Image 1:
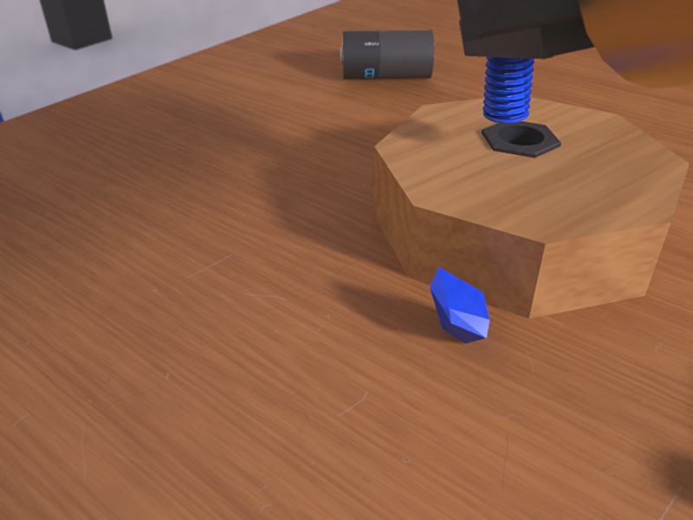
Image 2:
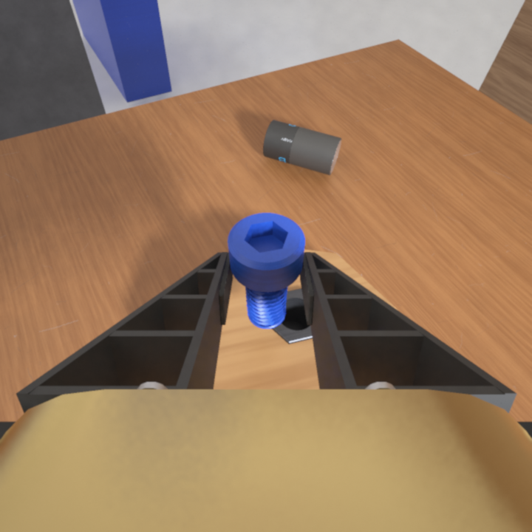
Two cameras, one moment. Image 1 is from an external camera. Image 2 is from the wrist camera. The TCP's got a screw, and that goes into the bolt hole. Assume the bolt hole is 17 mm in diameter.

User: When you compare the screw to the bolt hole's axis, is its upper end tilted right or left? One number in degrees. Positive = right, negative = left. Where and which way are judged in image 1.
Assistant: -4
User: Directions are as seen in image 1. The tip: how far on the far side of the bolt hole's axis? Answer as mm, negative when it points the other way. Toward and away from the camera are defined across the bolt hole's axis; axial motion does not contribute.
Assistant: -14.9
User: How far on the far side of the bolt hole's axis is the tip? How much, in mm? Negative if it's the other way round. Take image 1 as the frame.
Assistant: -14.9
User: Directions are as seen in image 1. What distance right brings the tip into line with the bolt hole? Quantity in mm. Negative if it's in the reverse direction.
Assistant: 6.5
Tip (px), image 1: [505, 114]
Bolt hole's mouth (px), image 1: [521, 135]
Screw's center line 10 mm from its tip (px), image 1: [507, 86]
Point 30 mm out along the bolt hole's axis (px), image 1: [534, 55]
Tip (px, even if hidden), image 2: [266, 313]
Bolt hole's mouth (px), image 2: [296, 313]
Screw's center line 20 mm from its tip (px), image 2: [266, 284]
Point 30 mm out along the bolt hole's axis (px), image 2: [304, 275]
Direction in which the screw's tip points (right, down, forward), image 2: [0.00, 0.61, 0.79]
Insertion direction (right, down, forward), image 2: [-0.05, 0.57, 0.82]
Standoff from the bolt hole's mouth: 13.8 mm
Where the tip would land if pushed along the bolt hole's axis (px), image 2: [264, 328]
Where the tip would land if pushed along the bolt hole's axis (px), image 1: [500, 151]
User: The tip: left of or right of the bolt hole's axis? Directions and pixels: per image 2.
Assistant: Left
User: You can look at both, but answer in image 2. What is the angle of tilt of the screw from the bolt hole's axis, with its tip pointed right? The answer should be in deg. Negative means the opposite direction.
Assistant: 3
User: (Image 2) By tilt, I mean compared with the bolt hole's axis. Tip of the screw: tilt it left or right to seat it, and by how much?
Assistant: Left by 3°
